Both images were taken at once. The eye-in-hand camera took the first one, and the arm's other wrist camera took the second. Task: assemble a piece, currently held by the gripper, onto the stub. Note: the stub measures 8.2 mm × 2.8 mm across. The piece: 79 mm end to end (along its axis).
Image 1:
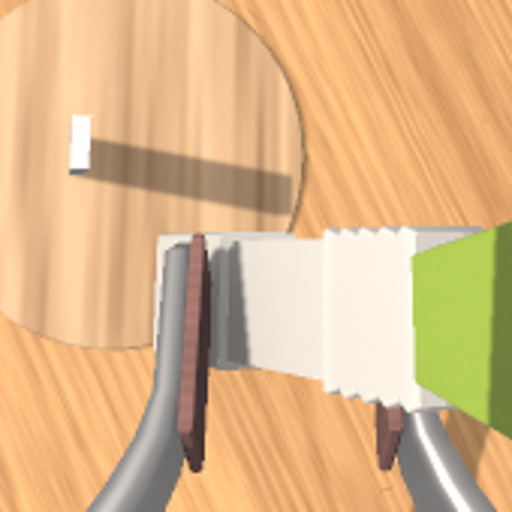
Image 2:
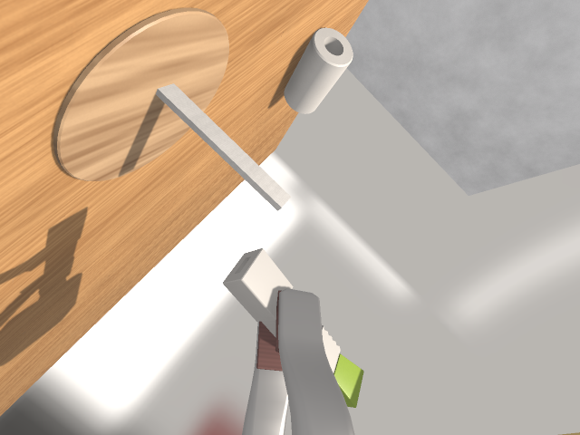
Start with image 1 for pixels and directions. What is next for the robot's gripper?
Swing the piece's back end 17° to the left and 3° toward the bottom of the picture, pivoting on its leading end. Shift the piece 17.0 mm to the left and 22.3 mm toward the top of the picture. Then slide it straight on.
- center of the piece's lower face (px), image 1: (190, 293)
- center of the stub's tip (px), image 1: (80, 142)
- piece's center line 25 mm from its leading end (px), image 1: (271, 300)
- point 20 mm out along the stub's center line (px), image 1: (83, 135)
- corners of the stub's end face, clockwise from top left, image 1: (72, 115), (91, 115), (88, 169), (70, 169)
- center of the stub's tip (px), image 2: (284, 203)
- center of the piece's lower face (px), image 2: (242, 265)
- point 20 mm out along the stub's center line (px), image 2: (320, 238)
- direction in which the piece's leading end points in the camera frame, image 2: [-0.55, -0.77, -0.33]
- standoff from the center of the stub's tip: 4.4 mm
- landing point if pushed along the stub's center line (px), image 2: (234, 257)
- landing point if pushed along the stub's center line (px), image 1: (186, 290)
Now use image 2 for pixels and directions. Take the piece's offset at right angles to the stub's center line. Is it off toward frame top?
No
